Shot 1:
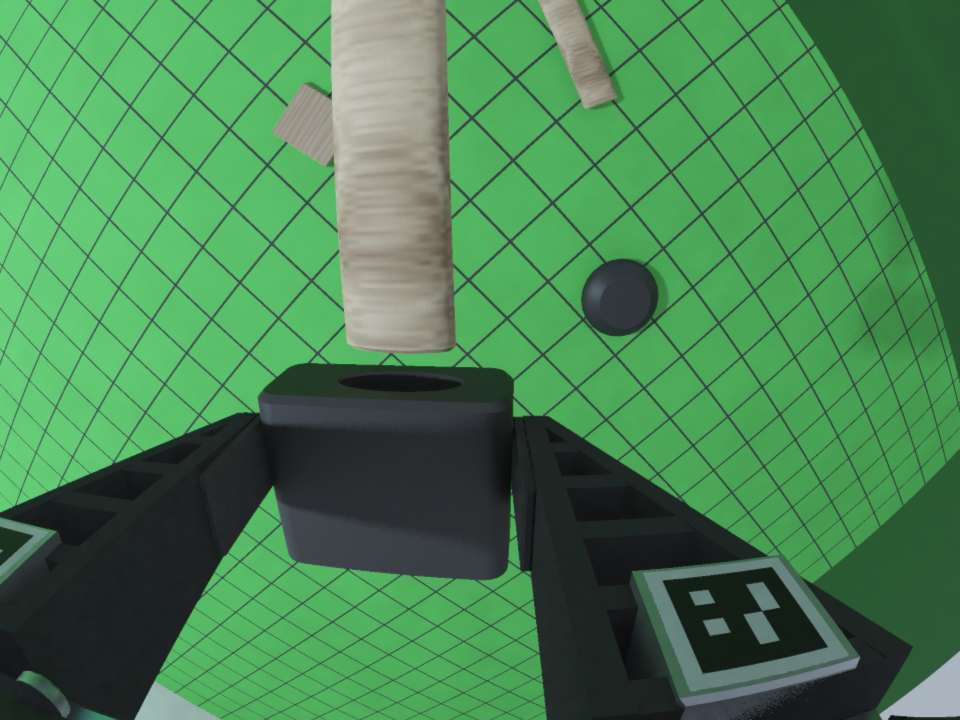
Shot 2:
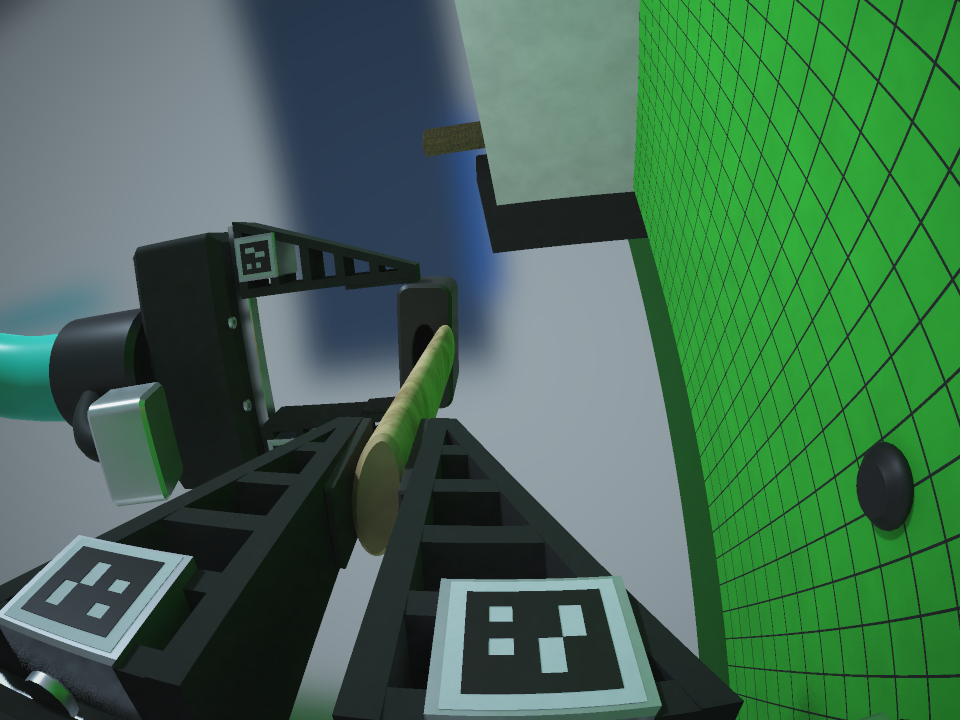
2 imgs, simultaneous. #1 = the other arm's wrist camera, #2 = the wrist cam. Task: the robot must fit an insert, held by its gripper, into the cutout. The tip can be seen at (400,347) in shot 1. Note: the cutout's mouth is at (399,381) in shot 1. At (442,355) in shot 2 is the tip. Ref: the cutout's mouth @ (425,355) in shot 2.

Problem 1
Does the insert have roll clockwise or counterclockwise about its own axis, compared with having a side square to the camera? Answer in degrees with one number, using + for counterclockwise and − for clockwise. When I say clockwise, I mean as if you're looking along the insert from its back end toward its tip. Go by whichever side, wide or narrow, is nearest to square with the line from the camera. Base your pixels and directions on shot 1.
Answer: -23

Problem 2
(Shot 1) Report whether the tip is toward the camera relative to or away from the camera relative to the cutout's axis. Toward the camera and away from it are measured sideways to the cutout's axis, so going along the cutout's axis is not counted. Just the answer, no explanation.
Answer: Away

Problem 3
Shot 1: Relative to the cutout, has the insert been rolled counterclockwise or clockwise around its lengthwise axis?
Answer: Clockwise

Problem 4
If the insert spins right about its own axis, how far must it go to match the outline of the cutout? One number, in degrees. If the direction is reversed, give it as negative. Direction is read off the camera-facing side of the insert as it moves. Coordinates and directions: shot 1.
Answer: 9

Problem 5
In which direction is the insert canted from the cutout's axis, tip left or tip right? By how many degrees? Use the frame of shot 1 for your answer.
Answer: Right, 1°

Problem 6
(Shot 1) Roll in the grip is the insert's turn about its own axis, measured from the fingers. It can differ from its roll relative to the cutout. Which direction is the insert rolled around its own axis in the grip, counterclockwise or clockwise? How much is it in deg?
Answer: Clockwise, 9°
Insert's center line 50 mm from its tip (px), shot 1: (387,83)
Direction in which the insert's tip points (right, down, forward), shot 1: [0.02, 0.95, 0.32]
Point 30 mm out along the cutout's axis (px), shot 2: (413,376)
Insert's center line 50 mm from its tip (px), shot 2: (425,392)
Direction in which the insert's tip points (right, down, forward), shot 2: [0.02, -0.21, 0.98]
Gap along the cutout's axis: 4 mm
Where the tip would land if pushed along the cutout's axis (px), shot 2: (443,352)
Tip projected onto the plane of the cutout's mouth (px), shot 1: (401,368)
